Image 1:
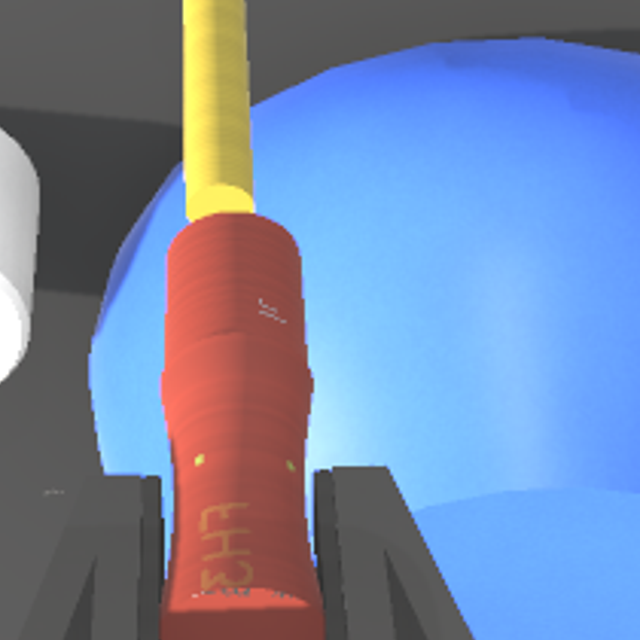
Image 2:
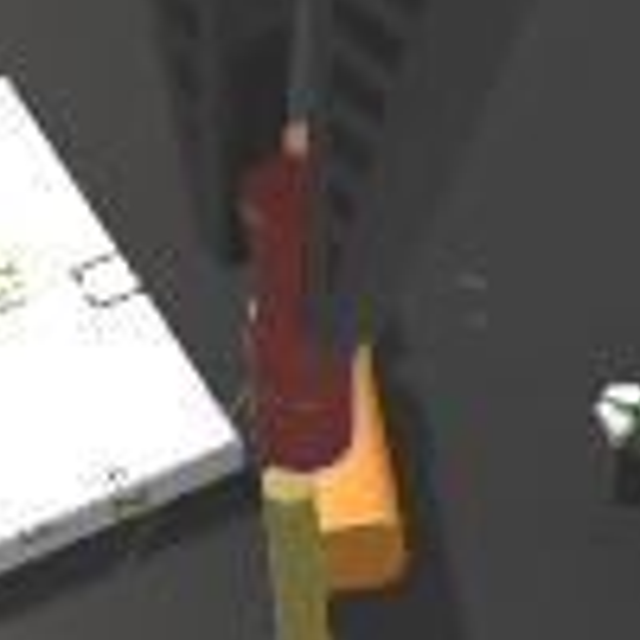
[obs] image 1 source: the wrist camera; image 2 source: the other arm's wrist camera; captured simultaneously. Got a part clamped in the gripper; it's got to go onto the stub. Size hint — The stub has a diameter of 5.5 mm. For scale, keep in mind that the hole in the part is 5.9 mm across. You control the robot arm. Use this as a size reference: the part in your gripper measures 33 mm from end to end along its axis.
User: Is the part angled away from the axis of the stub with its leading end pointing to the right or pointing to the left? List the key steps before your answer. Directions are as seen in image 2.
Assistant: Leading end at (303, 436)
30 mm back along its center line: (299, 217)
If it were straight, that would be at (286, 228)
The difference has a component of 13.8 px to the right
At about 11.14 px/mm, that's 13.8 / 11.14 = 1.2 mm
Its rear end leans asin(1.2 / 30) = 2° that way, so its leading end points to the left
=> left
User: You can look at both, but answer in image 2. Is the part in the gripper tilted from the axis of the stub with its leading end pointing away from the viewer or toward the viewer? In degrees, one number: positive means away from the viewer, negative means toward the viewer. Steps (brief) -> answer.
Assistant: If it were straight, the part would be seen about 39° from end-on
It's seen about 41° from end-on
Its rear end leans 41 - 39 = 2° away from the viewer, so its leading end points toward the viewer
=> -2
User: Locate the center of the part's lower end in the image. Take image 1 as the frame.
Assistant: (233, 258)
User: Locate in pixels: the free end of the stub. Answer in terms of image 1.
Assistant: (220, 209)
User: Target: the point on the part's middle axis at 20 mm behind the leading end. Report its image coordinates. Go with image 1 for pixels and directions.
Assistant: (238, 469)
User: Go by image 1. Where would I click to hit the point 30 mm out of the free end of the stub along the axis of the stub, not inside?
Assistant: (230, 536)
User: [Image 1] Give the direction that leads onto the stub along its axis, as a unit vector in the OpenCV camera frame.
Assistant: [-0.02, -0.66, 0.75]
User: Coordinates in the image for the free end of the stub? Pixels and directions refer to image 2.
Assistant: (289, 480)
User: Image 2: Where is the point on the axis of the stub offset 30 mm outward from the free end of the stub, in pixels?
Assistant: (271, 281)
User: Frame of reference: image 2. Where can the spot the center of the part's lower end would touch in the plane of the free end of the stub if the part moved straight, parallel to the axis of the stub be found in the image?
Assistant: (306, 477)
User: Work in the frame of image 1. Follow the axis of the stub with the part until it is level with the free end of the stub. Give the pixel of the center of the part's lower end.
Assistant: (231, 195)
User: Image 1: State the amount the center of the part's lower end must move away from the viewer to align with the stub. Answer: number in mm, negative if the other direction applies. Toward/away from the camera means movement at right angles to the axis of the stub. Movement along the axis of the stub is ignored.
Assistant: 1.5
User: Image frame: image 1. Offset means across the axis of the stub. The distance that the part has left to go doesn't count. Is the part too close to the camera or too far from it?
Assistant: Too close
